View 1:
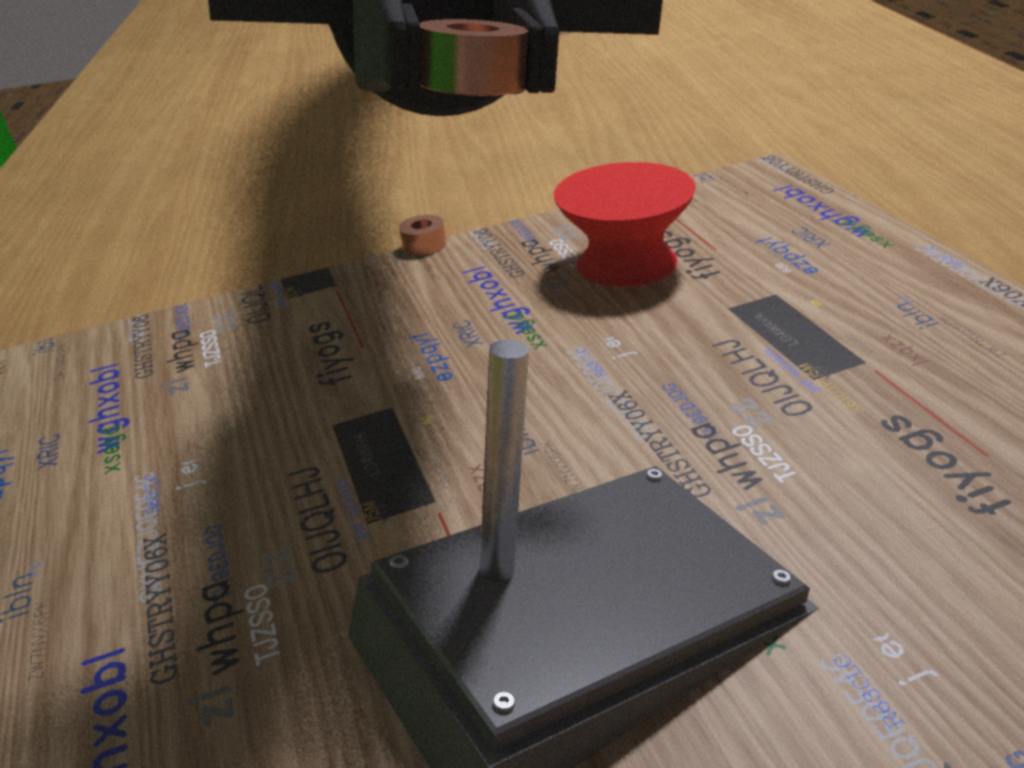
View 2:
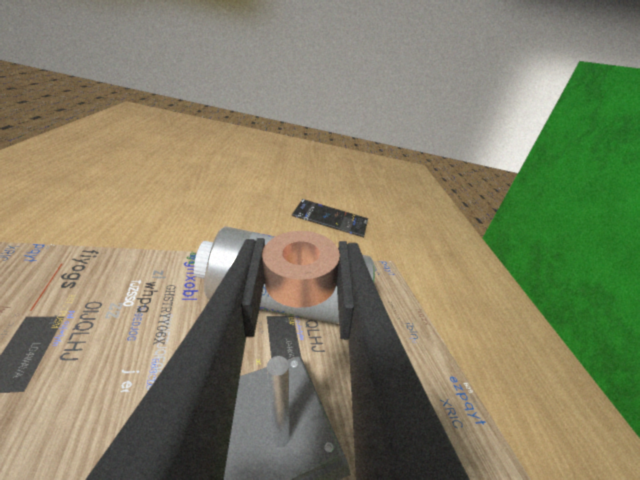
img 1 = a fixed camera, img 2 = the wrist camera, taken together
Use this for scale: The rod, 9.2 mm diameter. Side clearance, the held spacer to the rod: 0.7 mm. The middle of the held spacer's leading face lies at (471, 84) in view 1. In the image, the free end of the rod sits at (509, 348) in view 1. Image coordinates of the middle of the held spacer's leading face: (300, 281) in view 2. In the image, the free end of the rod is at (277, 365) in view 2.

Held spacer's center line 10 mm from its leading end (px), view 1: (473, 32)
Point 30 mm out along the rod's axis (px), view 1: (516, 222)
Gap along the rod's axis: 56 mm
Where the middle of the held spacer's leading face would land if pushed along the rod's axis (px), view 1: (464, 333)
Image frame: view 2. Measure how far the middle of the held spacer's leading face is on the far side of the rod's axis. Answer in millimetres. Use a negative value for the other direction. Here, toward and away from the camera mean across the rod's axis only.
-9
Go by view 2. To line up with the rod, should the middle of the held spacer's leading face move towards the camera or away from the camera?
Away
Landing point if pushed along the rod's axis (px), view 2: (299, 384)
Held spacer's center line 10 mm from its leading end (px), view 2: (301, 255)
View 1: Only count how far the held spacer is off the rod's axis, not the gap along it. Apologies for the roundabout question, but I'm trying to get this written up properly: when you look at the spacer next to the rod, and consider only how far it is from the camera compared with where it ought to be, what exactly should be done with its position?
Move it closer to the camera
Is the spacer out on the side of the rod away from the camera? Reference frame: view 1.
Yes
